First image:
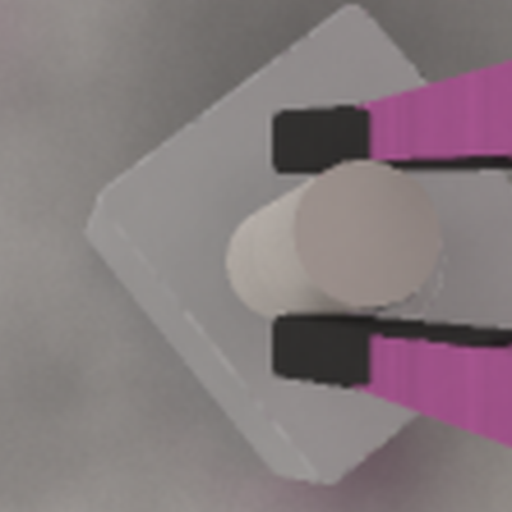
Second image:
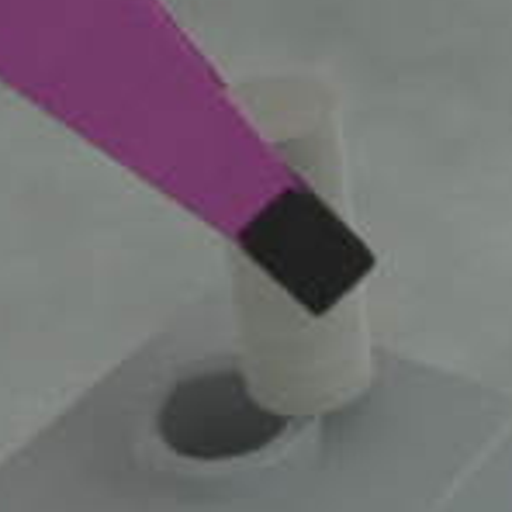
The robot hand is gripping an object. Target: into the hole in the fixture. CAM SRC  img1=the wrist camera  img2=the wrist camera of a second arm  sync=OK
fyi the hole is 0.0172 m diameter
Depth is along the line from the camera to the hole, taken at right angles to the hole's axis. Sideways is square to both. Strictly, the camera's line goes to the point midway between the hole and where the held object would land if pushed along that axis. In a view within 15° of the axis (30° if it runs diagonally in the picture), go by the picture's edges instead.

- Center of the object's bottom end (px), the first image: (283, 262)
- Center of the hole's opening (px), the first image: (363, 254)
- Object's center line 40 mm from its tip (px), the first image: (366, 233)
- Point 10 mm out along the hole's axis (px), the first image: (384, 244)
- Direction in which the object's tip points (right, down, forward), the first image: [-0.07, 0.13, 0.99]
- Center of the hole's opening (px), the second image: (223, 410)
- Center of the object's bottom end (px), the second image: (309, 376)
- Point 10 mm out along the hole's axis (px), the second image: (213, 350)
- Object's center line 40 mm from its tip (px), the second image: (268, 111)
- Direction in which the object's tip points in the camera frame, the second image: [0.05, 0.84, 0.54]
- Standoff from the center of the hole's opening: 1 mm
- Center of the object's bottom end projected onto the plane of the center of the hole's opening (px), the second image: (310, 379)
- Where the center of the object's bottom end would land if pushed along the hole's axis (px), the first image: (282, 263)
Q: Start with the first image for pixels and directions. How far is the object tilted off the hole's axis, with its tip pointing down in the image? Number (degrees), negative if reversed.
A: -3
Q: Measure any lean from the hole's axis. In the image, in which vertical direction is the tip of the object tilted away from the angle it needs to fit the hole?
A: Up
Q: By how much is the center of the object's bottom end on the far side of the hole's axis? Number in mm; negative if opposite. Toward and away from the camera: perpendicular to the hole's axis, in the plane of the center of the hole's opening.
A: -11
